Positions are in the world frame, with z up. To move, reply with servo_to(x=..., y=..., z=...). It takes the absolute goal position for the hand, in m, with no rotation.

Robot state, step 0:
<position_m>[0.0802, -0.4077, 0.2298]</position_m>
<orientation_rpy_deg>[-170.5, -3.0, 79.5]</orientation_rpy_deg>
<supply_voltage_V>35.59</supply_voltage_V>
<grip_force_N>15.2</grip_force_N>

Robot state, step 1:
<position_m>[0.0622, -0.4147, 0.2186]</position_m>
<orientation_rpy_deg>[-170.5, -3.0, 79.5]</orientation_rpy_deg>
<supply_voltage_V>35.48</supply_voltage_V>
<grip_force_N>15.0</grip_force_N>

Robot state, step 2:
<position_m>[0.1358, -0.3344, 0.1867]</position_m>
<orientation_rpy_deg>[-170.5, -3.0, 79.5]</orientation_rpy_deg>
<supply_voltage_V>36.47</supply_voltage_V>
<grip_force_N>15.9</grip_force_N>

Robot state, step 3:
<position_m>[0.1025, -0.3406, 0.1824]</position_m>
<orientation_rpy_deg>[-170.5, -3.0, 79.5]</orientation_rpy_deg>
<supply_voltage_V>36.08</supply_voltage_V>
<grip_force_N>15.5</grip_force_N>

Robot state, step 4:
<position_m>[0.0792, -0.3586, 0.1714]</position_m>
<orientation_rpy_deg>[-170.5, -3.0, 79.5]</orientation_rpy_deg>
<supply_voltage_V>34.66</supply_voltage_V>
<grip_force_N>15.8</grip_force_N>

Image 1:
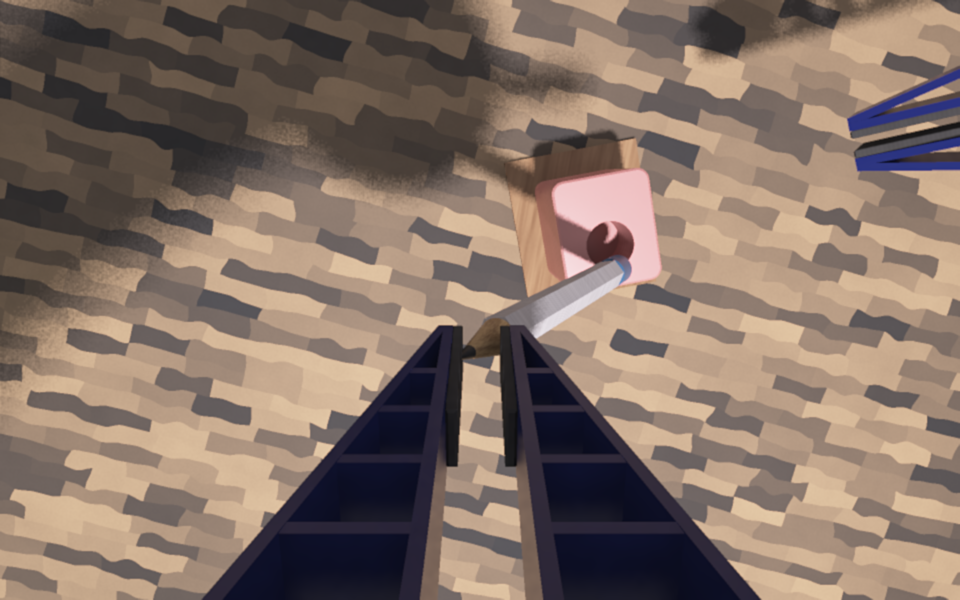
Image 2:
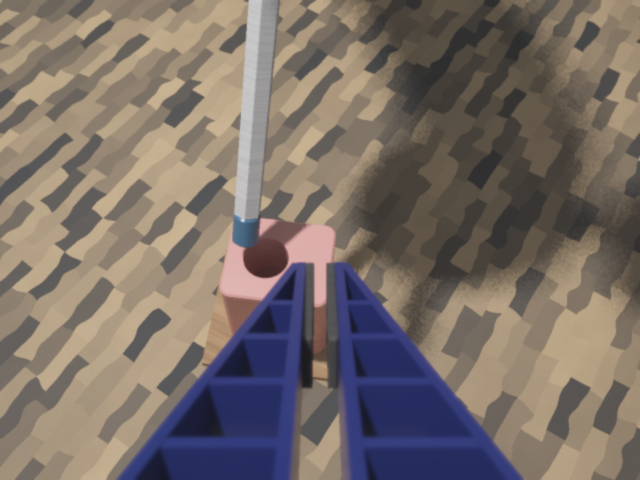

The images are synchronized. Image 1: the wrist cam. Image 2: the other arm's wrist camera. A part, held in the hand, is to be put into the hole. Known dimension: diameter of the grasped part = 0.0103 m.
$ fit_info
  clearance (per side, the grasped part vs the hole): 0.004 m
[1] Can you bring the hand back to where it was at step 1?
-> servo_to(x=0.0622, y=-0.4147, z=0.2186)

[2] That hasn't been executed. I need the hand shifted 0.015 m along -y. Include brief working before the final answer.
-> Now at [0.0792, -0.3586, 0.1714]
Move by [0.0000, -0.0150, 0.0000]
x: 0.0792 + 0.0000 = 0.0792
y: -0.3586 - 0.0150 = -0.3736
z: 0.1714 + 0.0000 = 0.1714
Final answer: servo_to(x=0.0792, y=-0.3736, z=0.1714)
